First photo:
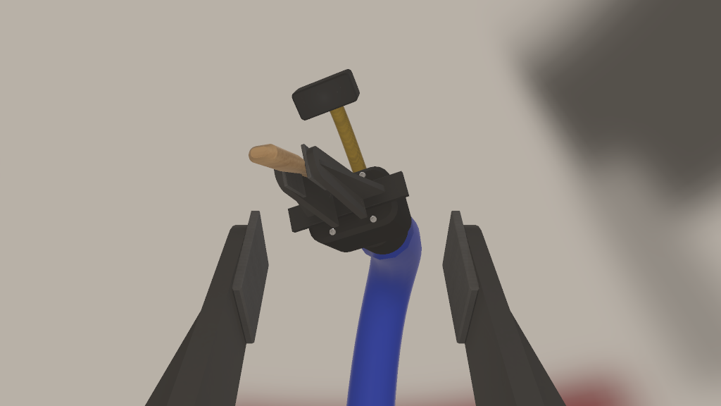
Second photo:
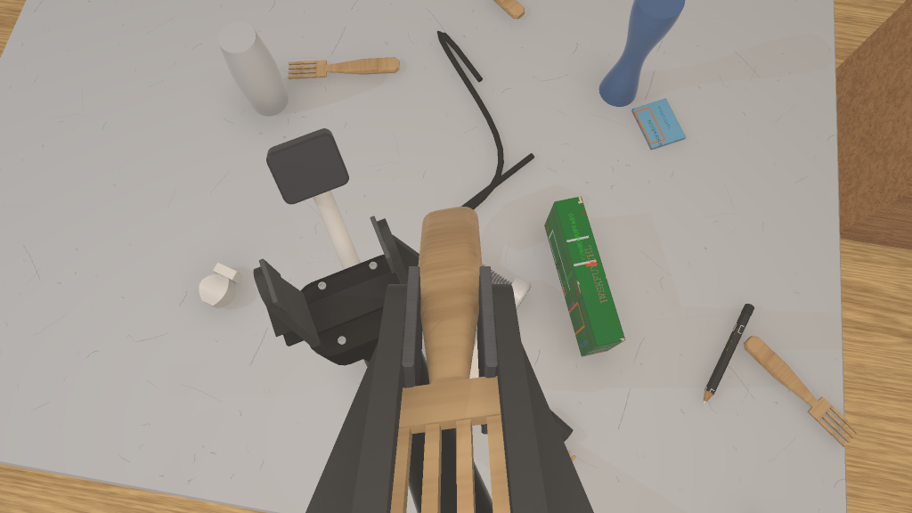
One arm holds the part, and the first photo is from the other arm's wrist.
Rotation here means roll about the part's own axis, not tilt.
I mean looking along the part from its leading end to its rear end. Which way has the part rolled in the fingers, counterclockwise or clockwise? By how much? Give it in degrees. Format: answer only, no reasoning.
Clockwise, 10.6°

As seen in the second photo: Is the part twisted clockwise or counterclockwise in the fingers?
Counterclockwise

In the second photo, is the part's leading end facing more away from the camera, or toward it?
Away

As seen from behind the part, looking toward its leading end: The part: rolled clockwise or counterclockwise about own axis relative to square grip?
Counterclockwise

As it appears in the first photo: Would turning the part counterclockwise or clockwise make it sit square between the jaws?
Counterclockwise
